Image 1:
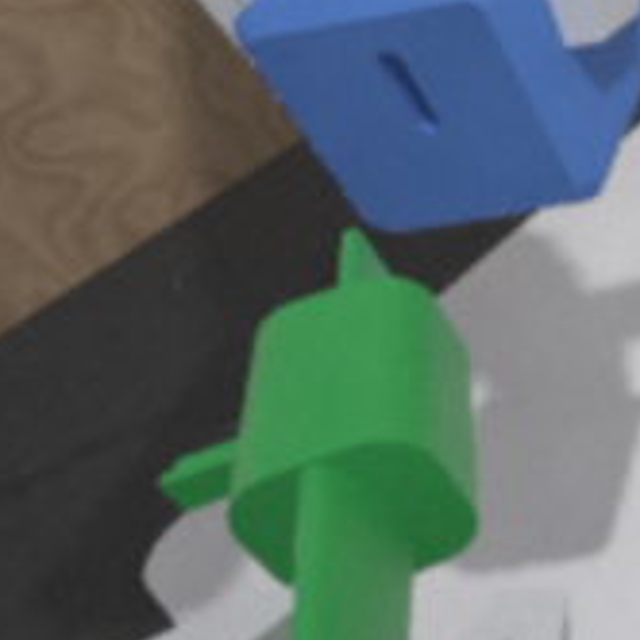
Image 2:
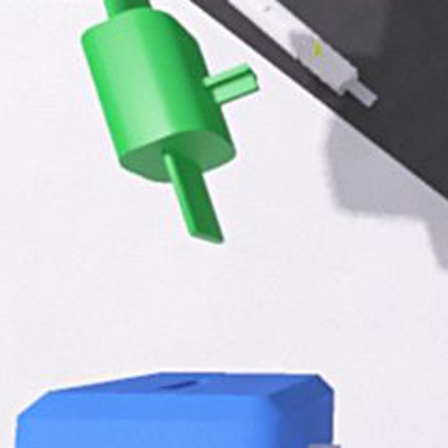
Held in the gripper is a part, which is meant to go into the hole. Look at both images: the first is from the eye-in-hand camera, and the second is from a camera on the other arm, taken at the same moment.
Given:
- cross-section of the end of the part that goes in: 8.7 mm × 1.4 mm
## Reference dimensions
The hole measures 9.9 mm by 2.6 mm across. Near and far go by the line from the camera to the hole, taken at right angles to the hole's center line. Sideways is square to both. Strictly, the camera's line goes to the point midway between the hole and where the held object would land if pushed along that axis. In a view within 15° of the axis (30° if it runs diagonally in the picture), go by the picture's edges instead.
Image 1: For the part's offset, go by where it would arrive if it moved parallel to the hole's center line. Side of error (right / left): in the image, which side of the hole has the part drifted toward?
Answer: Right
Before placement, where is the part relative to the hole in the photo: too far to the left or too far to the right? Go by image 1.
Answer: It's too far to the right.
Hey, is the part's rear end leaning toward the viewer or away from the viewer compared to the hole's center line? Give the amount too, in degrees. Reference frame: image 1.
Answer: Toward, 17°
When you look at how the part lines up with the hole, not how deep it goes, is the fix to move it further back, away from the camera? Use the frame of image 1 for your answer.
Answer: No
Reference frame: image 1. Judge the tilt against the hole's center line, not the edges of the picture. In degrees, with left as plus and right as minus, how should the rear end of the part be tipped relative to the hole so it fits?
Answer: +14°
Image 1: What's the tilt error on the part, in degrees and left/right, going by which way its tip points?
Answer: 14° left
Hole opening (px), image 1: (409, 93)
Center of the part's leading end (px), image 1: (372, 264)
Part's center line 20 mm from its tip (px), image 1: (365, 411)
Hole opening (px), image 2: (185, 384)
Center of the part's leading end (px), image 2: (208, 239)
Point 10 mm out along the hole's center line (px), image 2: (189, 306)
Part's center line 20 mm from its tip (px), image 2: (167, 114)
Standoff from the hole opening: 19.8 mm
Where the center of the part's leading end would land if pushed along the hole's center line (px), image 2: (200, 378)
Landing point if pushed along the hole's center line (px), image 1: (448, 140)
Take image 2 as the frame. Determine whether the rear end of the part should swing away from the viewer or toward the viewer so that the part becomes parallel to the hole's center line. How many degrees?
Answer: Toward, 11°
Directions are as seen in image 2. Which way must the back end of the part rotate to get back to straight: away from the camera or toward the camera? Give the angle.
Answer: Toward the camera, 11°
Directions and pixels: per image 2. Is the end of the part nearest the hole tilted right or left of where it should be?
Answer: right
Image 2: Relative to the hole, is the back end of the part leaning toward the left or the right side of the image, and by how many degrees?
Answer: Toward the left side, 19 degrees
